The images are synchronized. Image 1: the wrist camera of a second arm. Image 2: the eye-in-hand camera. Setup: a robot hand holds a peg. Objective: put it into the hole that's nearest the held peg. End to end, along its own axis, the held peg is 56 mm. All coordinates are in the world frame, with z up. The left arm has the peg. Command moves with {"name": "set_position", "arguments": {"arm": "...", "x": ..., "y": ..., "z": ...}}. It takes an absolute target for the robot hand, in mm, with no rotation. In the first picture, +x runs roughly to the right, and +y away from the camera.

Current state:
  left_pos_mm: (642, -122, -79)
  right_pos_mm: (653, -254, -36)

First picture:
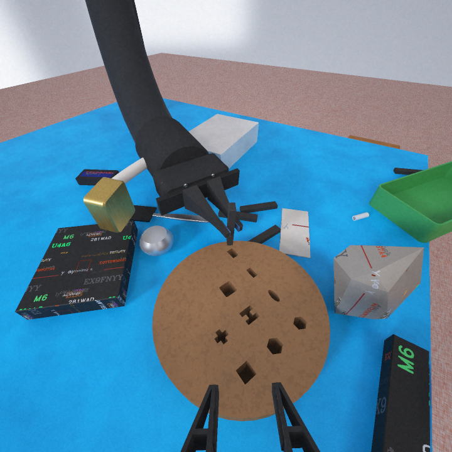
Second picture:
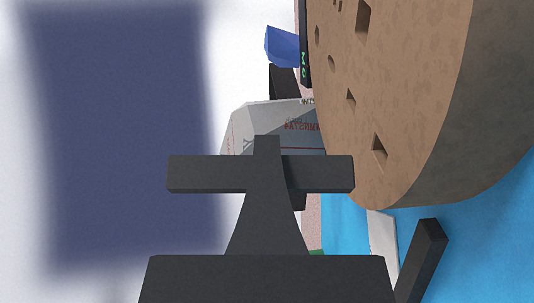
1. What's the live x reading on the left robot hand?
642
